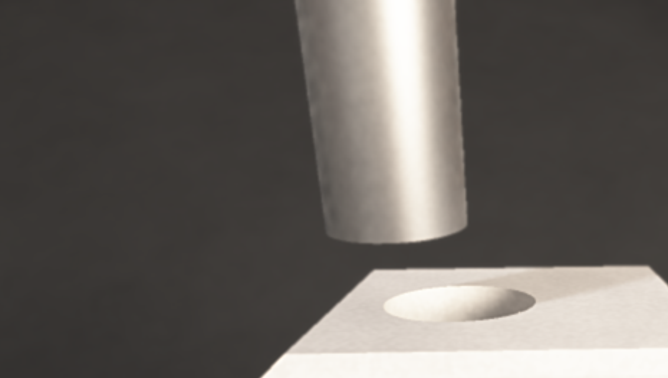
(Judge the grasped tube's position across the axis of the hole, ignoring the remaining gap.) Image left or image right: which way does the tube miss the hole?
Image left

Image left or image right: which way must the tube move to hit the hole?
Image right

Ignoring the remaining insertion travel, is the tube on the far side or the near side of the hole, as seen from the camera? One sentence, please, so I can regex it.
It is on the near side.

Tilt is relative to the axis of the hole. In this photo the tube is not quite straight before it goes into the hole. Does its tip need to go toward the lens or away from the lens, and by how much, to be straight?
Toward the lens, 5.2°

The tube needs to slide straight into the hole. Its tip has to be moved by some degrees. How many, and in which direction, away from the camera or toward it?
5.2 degrees, toward the camera.
